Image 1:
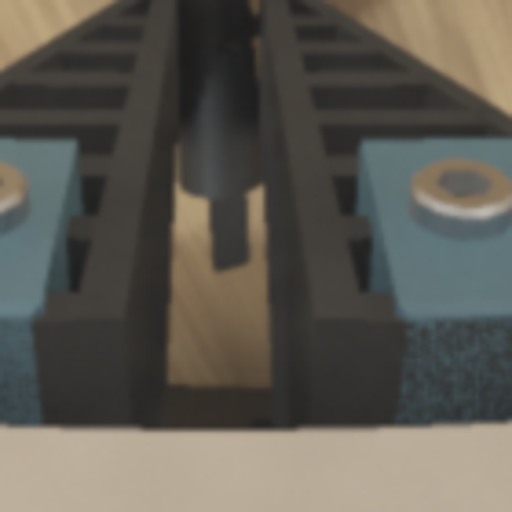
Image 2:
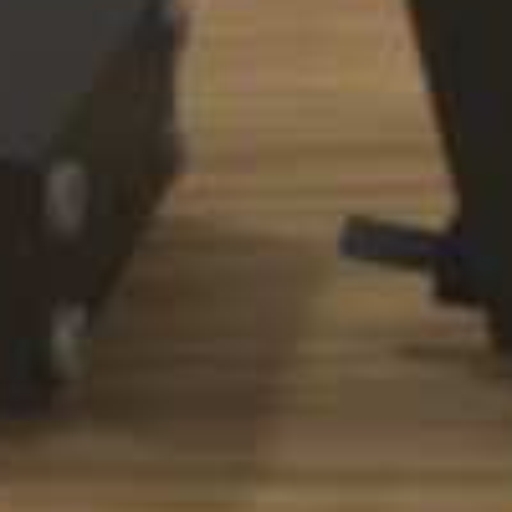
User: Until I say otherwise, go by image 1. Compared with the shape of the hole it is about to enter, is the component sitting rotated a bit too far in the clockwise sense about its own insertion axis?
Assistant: No

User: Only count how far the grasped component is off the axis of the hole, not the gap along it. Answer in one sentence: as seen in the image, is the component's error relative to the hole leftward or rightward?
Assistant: Its error is leftward.

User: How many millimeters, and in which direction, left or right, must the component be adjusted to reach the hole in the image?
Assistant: 1.6 mm, right

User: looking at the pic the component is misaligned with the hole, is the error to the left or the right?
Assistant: to the left

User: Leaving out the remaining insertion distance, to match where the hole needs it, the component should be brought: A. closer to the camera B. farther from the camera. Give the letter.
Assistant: A

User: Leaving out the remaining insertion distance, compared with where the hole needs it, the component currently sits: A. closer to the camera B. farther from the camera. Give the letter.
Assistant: B

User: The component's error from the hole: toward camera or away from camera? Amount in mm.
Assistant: Away from camera, 2.4 mm.

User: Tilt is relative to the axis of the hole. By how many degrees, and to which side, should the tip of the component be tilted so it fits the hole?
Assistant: 5° to the right

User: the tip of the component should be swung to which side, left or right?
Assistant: right

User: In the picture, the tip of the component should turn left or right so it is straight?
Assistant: right

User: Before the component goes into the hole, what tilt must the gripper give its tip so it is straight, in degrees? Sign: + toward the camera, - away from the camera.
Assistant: -2°

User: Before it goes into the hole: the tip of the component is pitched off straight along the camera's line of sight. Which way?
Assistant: Toward the lens
